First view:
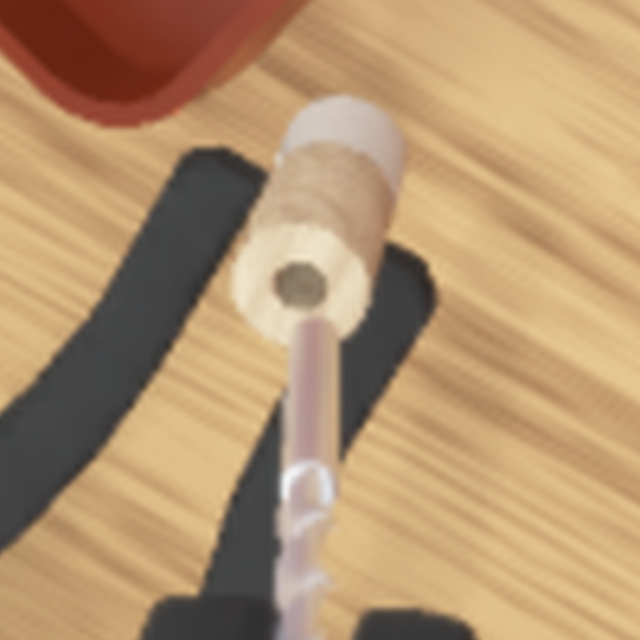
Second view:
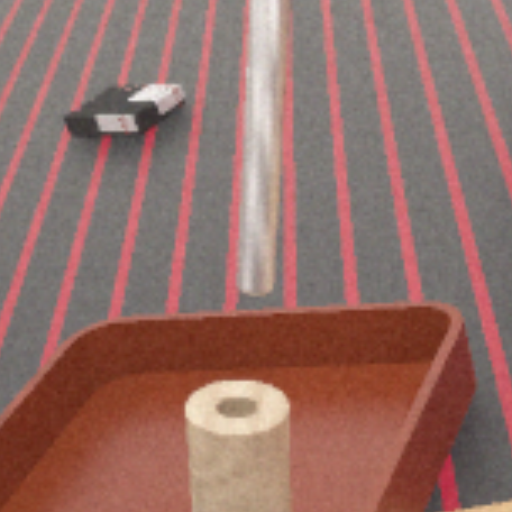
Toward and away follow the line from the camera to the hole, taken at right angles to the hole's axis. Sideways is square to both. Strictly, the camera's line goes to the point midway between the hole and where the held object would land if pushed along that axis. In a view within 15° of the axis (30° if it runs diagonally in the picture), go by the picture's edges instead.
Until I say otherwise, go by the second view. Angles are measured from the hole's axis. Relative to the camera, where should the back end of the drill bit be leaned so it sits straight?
Toward the camera
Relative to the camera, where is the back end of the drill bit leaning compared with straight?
Away from the camera
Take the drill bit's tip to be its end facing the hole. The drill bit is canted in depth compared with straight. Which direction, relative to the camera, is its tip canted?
Toward the camera
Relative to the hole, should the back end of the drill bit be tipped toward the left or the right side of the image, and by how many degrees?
Toward the left side, 4.8 degrees
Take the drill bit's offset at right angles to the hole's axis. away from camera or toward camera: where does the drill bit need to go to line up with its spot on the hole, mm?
toward camera, 2.4 mm
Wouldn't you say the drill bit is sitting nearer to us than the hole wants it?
No
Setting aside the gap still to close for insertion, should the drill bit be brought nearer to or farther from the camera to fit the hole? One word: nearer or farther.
nearer
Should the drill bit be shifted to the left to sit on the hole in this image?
Yes
